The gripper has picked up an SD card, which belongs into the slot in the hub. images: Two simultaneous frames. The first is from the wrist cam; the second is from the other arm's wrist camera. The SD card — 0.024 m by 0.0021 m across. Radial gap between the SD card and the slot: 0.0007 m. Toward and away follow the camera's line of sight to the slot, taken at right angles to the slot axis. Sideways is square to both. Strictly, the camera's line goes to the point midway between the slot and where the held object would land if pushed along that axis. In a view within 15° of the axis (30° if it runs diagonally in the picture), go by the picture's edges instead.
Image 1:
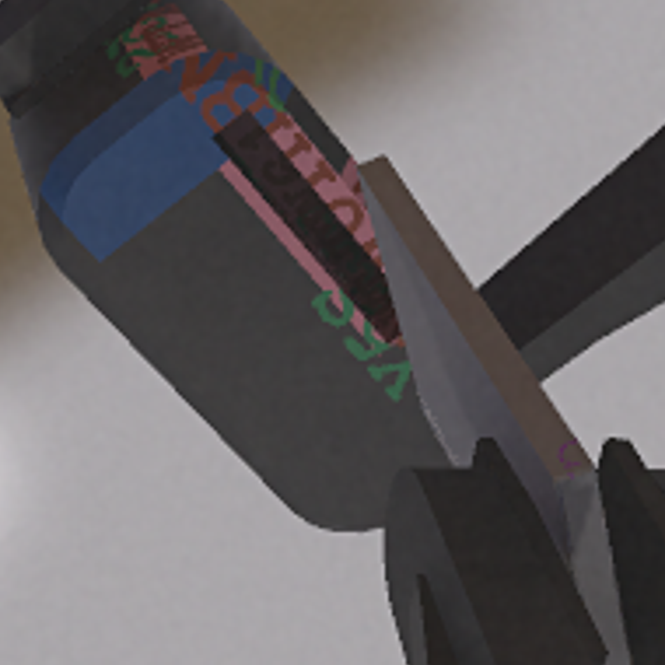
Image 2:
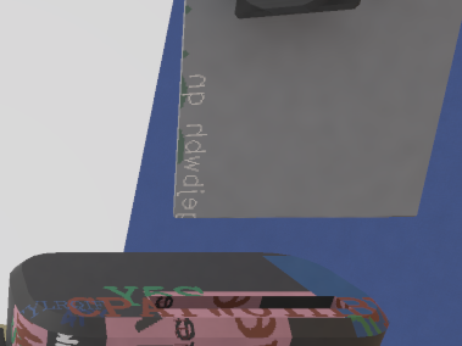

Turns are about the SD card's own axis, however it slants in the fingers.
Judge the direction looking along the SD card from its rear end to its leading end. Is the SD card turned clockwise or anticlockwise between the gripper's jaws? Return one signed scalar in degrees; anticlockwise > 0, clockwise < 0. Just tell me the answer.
22
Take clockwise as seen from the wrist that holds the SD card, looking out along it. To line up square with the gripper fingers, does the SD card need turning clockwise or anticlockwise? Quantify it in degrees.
22° clockwise
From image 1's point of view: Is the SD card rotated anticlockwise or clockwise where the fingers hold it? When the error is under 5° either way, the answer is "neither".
anticlockwise
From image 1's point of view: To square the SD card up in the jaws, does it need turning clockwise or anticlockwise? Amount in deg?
22° clockwise
